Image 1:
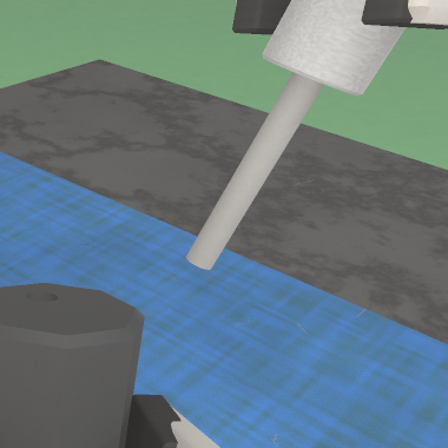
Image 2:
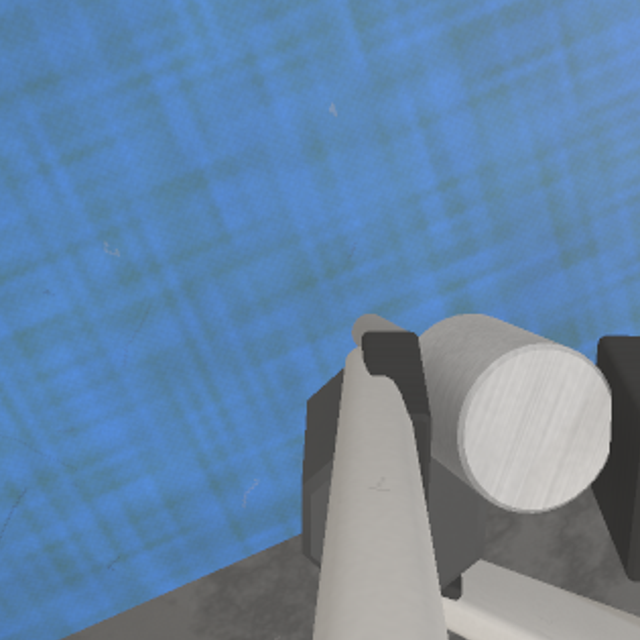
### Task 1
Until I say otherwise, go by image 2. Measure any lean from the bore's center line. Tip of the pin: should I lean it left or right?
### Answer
Right.
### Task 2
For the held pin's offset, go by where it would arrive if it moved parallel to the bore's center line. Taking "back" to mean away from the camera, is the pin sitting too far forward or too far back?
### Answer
too far forward
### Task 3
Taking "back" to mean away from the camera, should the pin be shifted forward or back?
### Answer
back
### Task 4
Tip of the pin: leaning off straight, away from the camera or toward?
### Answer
Away
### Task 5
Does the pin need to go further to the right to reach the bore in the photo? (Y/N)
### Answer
N
